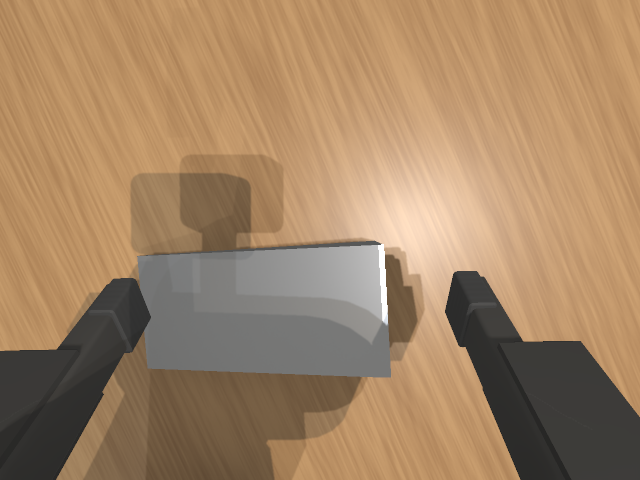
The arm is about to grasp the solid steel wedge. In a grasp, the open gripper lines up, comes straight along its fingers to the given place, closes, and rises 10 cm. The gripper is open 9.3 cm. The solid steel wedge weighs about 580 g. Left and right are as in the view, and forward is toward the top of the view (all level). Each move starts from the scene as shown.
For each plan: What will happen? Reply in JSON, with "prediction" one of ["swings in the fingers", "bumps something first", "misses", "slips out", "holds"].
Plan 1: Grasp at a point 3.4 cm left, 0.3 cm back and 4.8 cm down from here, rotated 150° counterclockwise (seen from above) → {"prediction": "bumps something first"}
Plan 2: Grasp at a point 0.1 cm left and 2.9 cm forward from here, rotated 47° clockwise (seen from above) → {"prediction": "misses"}
